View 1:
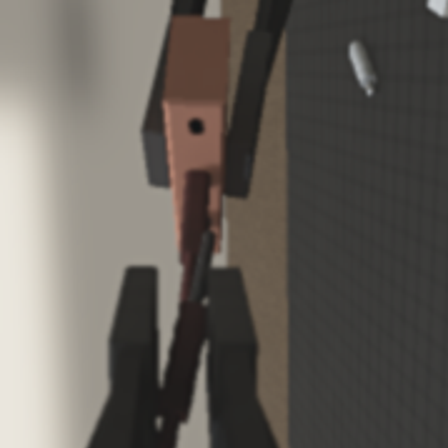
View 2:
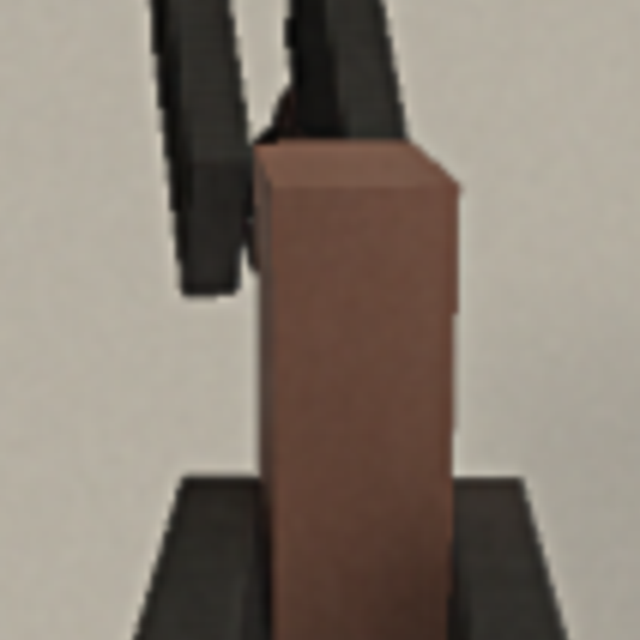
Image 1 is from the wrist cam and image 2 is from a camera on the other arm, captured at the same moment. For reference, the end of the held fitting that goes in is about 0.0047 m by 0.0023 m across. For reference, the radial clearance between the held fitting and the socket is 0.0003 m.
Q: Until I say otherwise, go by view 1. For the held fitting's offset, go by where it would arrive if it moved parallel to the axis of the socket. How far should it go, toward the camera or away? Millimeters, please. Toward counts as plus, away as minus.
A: +4.0 mm
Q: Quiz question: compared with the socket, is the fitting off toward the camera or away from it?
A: Away from it
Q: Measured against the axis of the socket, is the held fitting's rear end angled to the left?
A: yes
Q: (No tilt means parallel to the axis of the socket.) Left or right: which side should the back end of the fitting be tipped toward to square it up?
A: Right
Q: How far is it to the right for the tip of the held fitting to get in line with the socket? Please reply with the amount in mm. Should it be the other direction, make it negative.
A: -3.9
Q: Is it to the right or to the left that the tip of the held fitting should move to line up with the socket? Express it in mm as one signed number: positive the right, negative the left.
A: -3.9
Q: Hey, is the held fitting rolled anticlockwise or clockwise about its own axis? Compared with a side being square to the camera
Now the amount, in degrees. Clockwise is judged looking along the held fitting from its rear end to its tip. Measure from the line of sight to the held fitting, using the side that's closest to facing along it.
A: Hard to tell from this view: somewhere between 24° clockwise and 15° anticlockwise. I'd look again from closer, or from another side.
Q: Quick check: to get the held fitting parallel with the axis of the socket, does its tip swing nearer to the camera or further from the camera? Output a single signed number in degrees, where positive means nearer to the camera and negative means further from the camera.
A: 3
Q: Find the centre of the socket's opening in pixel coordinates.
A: [196, 126]
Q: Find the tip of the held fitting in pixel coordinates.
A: [210, 236]
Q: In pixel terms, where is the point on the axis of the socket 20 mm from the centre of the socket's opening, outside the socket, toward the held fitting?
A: [188, 225]
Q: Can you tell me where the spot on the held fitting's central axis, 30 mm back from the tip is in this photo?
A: [174, 402]
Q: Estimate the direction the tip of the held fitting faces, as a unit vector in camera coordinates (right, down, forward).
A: [0.21, -0.86, 0.47]
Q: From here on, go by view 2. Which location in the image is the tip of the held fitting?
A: [260, 248]
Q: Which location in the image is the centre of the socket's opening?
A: [330, 242]
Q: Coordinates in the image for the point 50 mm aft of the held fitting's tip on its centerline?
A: [292, 128]
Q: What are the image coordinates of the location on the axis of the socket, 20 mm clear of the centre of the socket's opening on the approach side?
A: [306, 195]
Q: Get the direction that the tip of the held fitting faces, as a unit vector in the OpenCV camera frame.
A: [-0.06, 0.37, -0.93]
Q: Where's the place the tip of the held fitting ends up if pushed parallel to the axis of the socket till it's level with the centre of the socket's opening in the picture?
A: [276, 303]
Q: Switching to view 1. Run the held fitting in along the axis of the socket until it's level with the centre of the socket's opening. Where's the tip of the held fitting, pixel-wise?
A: [216, 140]
